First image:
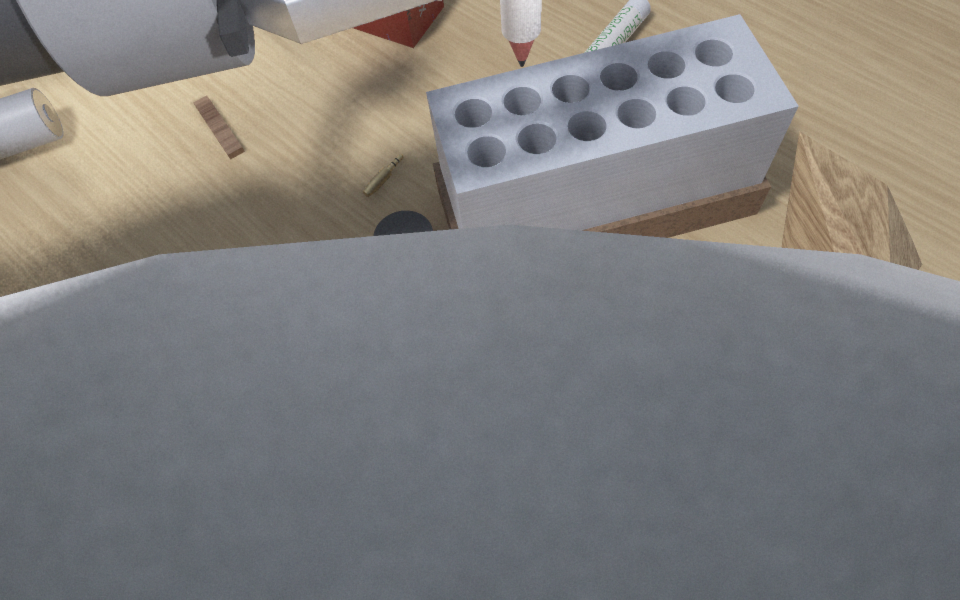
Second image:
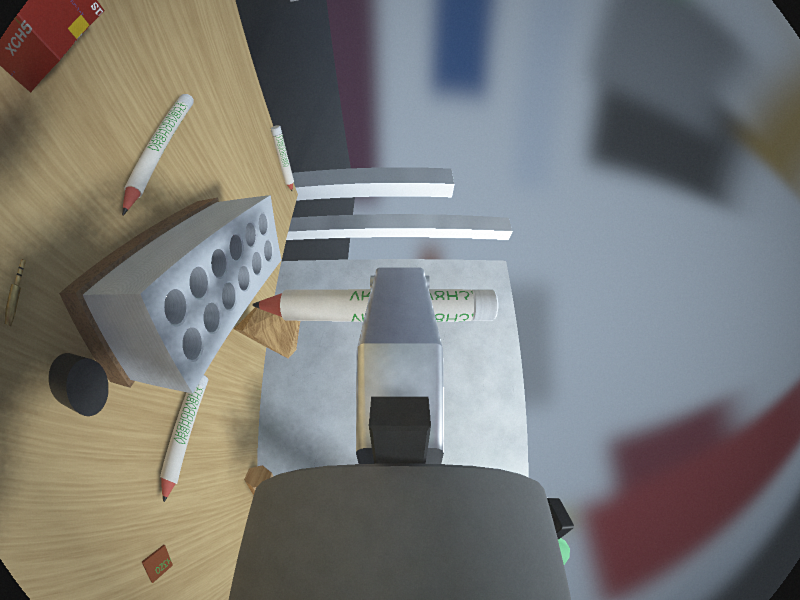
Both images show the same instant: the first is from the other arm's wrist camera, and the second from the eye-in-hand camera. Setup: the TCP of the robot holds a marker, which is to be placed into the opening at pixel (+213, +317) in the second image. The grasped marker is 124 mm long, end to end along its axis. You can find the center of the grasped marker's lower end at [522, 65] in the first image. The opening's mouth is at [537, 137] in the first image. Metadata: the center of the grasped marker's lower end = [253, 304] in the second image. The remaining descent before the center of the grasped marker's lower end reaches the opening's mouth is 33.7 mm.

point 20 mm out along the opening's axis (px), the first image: [537, 106]
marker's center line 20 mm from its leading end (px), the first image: [521, 27]
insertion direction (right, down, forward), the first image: [0.07, 0.45, 0.89]
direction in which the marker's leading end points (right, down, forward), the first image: [0.07, 0.45, 0.89]
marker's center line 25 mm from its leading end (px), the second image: [296, 305]
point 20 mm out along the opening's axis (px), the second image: [240, 318]
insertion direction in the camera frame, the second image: [-1.00, 0.00, 0.00]
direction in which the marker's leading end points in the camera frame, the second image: [-1.00, 0.00, 0.00]
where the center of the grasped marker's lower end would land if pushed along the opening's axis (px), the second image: [204, 304]
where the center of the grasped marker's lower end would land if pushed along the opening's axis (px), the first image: [523, 120]

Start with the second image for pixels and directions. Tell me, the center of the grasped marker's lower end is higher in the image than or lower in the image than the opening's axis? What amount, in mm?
7.5 mm higher

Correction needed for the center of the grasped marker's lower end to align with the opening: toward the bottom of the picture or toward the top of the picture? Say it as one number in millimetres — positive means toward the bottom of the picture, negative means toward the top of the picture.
7.5

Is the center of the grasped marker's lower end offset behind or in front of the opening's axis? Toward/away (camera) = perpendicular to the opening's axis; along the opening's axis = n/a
in front

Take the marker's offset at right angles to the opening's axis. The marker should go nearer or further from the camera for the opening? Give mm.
Further, 9.3 mm.

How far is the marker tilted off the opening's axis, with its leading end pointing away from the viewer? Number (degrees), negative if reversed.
0
